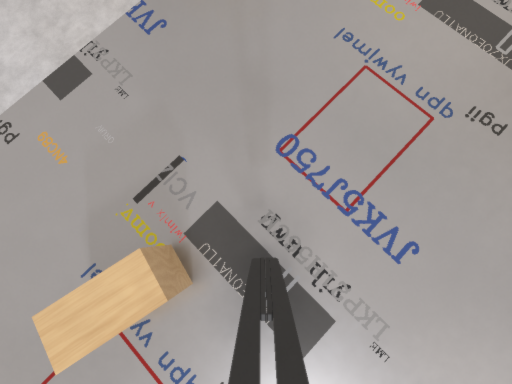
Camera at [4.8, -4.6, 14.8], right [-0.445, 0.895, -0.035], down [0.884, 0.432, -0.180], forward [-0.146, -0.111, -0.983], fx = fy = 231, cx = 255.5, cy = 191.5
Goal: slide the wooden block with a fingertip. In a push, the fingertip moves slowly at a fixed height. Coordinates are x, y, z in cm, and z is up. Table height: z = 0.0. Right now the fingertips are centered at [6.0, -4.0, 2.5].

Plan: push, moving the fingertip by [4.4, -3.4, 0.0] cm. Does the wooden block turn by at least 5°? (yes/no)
no
